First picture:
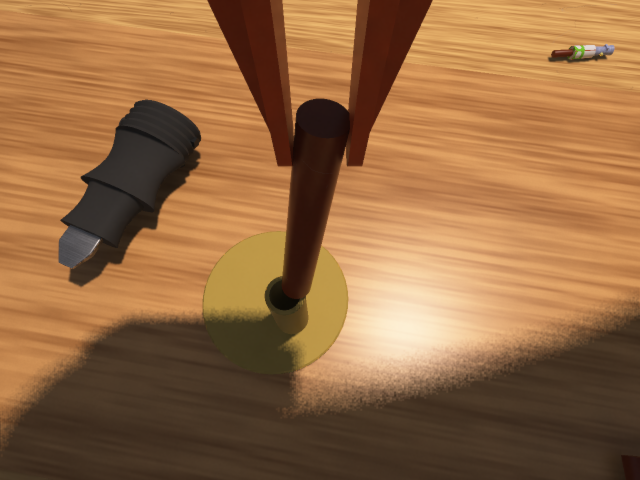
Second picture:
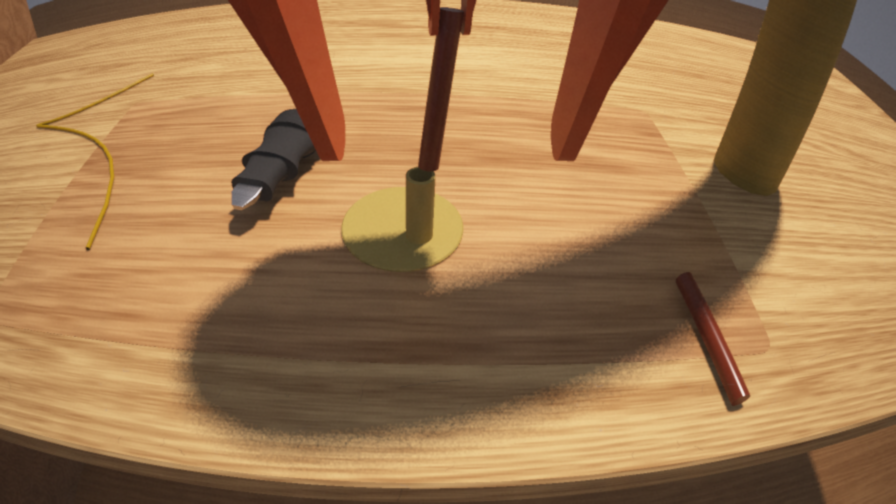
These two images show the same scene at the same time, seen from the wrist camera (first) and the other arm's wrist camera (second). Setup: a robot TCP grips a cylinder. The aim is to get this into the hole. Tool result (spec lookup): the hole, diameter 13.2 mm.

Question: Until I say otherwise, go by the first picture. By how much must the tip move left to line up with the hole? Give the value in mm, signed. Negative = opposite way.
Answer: 5.6
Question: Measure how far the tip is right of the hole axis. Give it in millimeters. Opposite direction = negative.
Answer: 5.6
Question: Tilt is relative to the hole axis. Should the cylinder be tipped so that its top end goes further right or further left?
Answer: left
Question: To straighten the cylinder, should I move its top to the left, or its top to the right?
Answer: Top to the left
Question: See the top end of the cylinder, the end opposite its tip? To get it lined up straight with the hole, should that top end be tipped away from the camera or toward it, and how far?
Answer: Toward the camera, 5 degrees.
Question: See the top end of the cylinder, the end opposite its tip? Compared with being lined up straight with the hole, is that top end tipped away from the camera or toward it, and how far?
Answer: Away from the camera, 5 degrees.
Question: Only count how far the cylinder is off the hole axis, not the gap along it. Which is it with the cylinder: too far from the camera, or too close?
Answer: Too far from the camera, 1.8 mm.
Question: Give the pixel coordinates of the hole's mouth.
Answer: x=284, y=294
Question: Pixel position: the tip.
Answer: x=296, y=285
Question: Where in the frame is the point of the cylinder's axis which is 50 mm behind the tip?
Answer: x=307, y=219
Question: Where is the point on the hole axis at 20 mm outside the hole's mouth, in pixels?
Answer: x=280, y=280
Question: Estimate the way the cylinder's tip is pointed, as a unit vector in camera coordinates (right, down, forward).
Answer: [-0.12, 0.50, 0.86]
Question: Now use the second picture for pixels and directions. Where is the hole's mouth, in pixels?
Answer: x=420, y=174
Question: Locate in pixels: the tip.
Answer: x=428, y=166
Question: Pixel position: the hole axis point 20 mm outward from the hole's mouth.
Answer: x=421, y=145
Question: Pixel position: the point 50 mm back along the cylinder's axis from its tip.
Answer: x=440, y=83
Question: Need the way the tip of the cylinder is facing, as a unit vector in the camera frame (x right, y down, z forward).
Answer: [-0.15, 0.79, 0.60]
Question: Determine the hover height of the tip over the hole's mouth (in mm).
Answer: 3.1 mm
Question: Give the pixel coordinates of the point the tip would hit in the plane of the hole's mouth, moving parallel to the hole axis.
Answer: x=428, y=170
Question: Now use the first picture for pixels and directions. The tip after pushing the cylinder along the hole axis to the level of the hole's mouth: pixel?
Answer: x=296, y=287
